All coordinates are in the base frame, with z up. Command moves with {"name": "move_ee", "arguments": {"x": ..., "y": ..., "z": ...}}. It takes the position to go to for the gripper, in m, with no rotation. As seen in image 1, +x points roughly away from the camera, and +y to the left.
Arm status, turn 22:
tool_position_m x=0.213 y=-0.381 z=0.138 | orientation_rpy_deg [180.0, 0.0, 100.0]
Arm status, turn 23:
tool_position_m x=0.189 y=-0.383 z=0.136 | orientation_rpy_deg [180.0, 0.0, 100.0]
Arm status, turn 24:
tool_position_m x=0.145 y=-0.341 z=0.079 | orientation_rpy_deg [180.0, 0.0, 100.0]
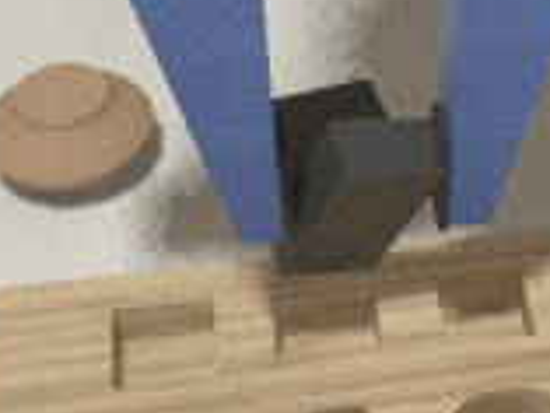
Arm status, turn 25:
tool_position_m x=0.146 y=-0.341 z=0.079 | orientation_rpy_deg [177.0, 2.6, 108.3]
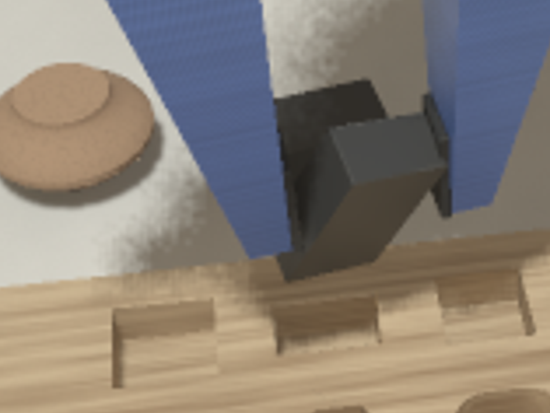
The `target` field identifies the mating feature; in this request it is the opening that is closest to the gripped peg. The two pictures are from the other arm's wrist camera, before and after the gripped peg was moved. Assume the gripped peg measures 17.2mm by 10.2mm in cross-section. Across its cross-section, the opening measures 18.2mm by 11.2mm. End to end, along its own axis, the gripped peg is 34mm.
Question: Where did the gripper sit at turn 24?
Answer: x=0.145 y=-0.341 z=0.079
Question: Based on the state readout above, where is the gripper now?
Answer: x=0.146 y=-0.341 z=0.079
